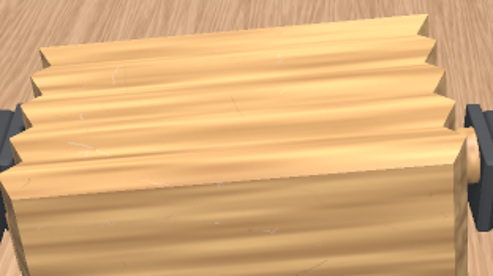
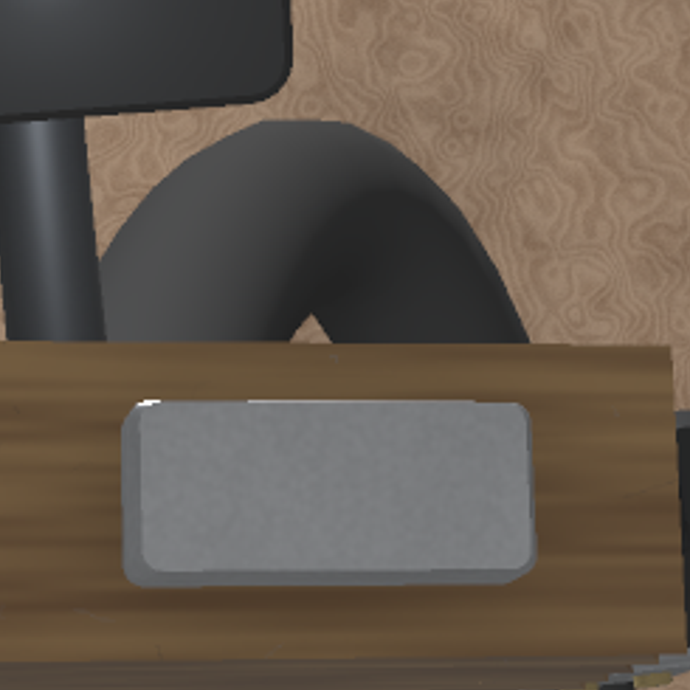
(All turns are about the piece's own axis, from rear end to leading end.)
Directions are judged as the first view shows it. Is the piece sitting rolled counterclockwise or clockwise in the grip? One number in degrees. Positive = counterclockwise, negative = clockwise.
+6
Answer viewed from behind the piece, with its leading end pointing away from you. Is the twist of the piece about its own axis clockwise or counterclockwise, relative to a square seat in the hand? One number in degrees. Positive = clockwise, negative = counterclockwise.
-6
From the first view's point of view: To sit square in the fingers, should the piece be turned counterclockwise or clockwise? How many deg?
6° clockwise
